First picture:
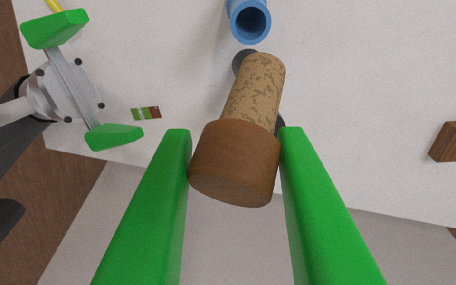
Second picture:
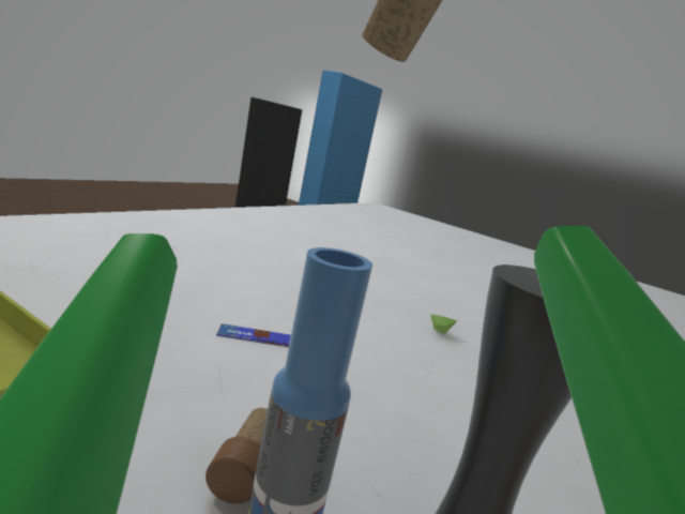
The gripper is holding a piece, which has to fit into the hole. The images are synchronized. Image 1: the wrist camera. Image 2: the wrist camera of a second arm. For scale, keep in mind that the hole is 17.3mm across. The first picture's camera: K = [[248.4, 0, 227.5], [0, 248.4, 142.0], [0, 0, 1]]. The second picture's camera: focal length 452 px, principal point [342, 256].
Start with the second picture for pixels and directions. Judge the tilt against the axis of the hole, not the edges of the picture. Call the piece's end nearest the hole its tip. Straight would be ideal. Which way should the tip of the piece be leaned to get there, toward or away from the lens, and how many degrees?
Toward the lens, 22°

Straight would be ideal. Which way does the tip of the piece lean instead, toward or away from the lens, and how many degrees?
Away from the lens, 22°

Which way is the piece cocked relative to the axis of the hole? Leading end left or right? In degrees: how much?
left, 17°

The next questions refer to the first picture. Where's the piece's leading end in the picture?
[263, 70]

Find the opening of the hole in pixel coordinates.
[250, 23]

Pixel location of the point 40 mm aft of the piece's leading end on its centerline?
[230, 177]

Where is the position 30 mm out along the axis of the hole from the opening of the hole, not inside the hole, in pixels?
[254, 39]

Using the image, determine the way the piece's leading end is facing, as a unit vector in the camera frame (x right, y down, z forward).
[0.28, -0.84, 0.46]

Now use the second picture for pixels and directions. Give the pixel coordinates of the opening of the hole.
[340, 258]

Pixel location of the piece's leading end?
[384, 47]

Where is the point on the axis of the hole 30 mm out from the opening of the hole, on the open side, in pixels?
[358, 171]

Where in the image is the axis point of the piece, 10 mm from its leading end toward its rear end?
[401, 14]

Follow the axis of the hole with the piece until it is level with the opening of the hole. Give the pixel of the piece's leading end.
[339, 257]

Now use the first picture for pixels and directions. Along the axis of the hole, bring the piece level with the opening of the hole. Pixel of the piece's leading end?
[250, 23]

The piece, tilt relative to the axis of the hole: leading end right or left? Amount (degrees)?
right, 16°

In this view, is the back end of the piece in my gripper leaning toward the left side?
Yes
